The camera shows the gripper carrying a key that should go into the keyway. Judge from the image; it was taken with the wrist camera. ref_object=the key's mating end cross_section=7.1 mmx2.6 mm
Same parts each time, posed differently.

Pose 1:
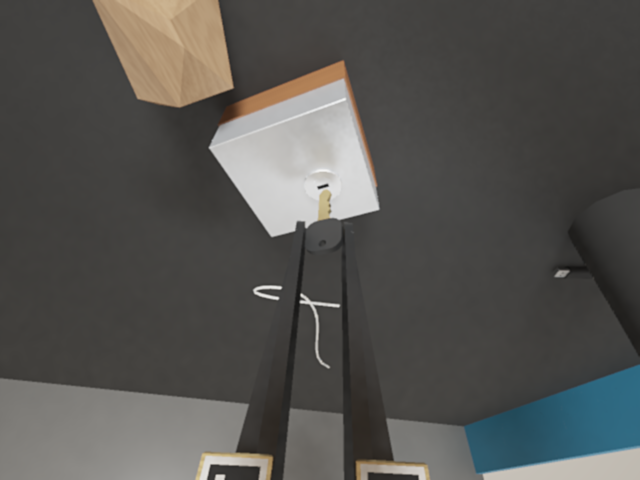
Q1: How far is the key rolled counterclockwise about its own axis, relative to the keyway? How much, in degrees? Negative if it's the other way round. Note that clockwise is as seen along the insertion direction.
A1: 0

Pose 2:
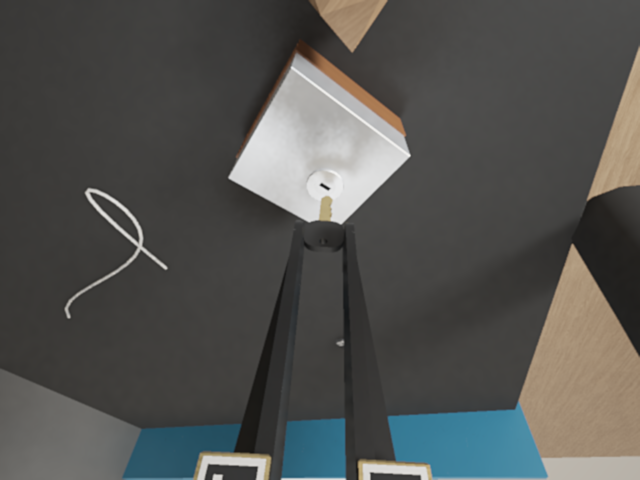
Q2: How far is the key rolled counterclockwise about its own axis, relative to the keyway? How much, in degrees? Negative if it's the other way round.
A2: 33

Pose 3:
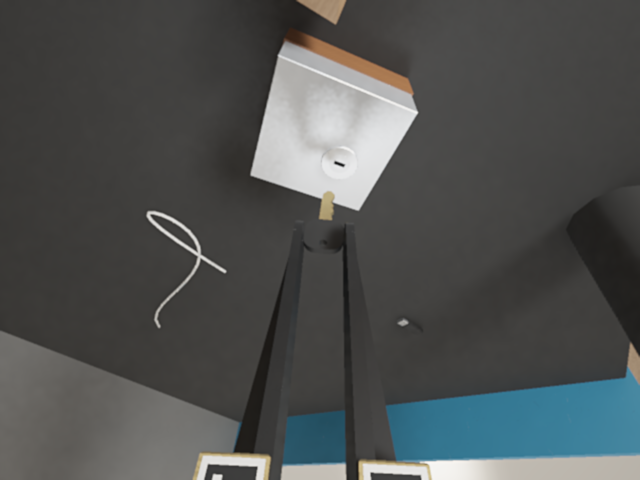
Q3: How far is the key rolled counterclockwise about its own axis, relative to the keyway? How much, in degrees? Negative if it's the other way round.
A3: 19

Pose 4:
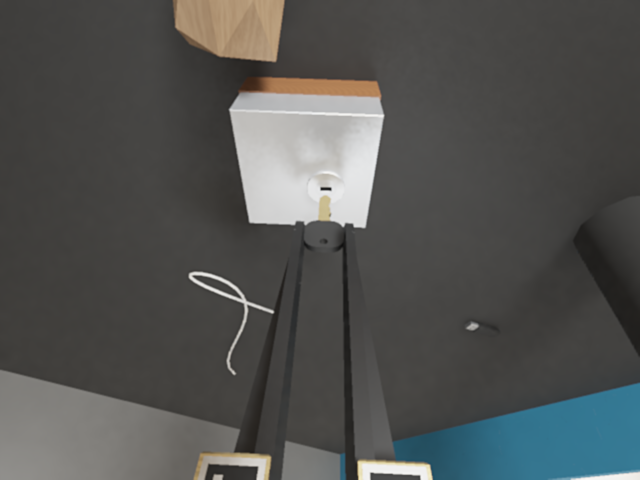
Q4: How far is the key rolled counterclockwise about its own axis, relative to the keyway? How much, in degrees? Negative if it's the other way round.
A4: 0

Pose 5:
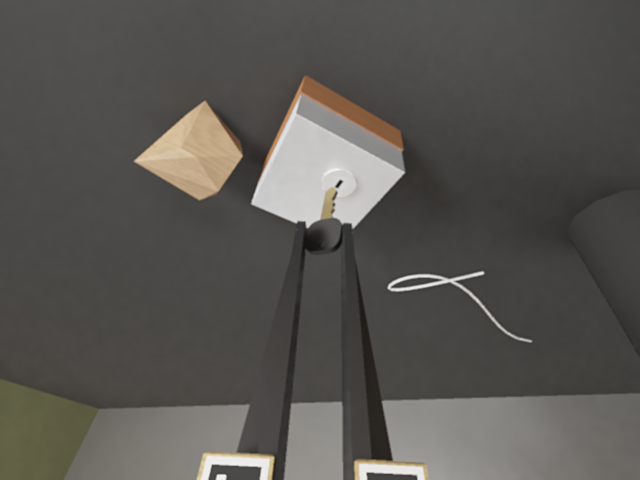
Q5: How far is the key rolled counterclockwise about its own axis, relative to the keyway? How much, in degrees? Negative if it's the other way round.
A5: -37

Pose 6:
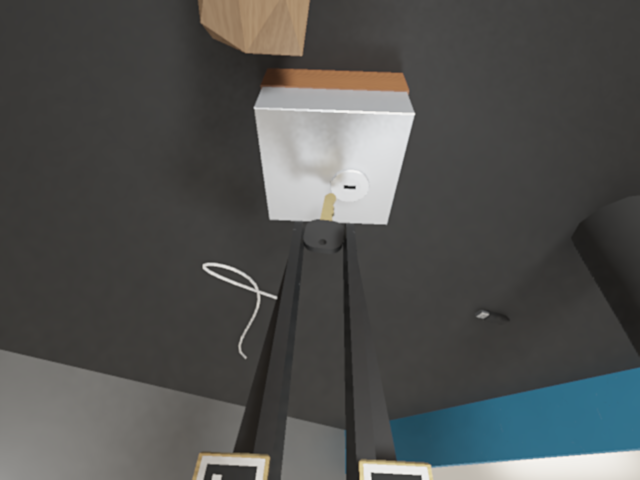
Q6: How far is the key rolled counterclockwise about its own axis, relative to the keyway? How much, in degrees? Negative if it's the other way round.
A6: 0

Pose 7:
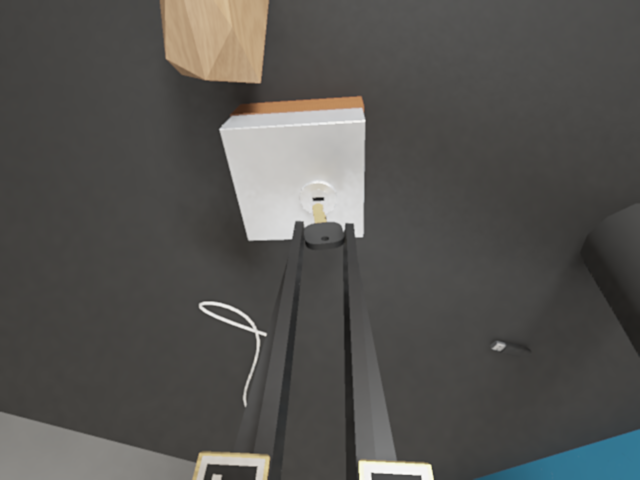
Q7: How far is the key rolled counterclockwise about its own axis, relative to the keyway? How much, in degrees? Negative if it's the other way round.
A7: 0

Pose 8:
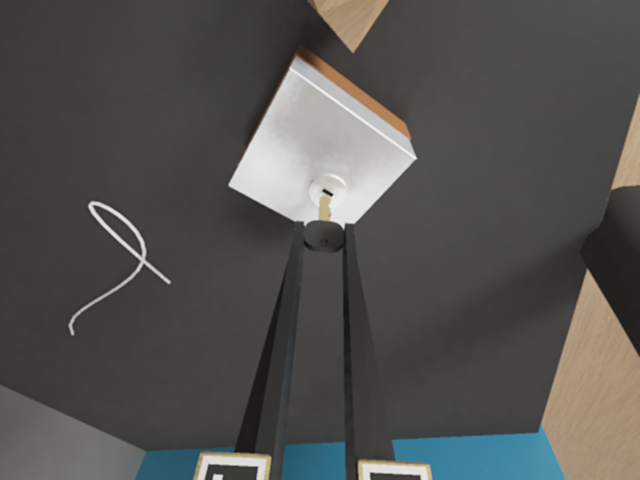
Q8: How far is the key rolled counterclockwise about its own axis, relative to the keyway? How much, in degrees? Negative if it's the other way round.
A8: 28
